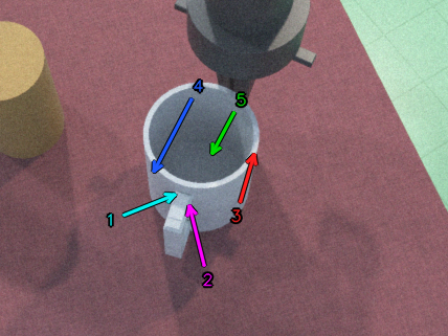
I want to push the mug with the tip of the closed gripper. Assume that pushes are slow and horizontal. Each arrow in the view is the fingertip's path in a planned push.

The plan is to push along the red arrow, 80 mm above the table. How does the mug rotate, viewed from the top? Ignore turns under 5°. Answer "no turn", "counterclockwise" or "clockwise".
counterclockwise
